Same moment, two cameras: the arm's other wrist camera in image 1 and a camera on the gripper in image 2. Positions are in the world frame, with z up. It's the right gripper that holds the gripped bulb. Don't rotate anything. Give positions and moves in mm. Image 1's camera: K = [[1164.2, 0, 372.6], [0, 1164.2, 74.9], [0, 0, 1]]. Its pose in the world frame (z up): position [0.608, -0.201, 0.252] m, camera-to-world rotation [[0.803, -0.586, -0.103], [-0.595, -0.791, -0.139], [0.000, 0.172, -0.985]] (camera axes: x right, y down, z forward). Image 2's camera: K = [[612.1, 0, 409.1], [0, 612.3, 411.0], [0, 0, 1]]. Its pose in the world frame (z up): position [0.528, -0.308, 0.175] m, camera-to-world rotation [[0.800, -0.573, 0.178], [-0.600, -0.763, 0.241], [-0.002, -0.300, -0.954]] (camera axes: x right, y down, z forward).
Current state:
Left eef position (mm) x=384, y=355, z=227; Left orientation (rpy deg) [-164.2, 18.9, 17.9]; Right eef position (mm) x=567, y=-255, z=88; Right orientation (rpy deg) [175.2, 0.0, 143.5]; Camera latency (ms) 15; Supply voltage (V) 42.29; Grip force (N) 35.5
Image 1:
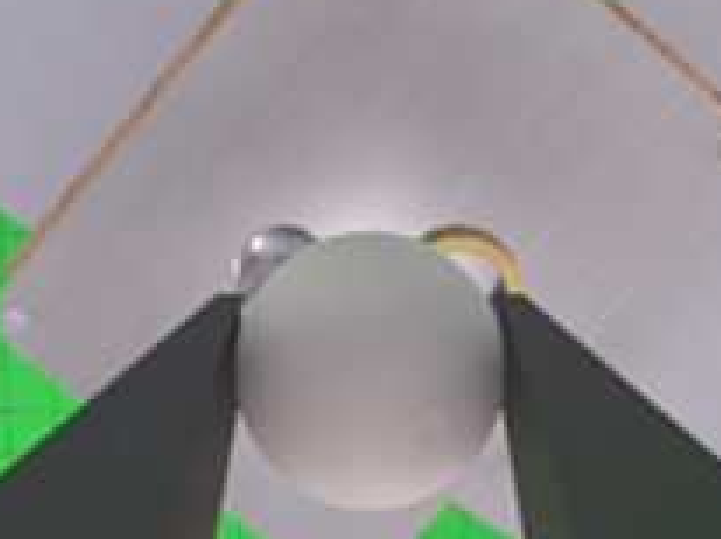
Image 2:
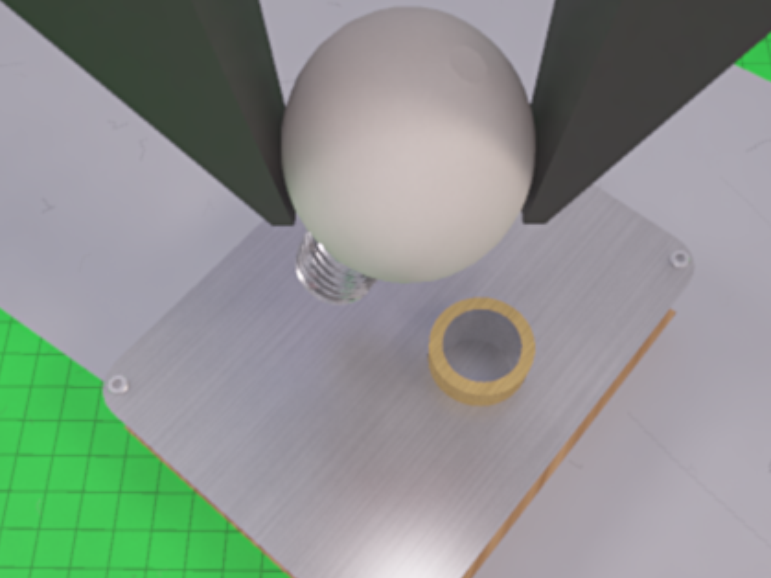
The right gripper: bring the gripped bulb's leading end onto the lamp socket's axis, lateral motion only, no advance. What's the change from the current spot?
x=19, y=-28, z=0
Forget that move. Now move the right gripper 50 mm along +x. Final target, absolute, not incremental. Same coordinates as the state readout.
x=617, y=-255, z=88
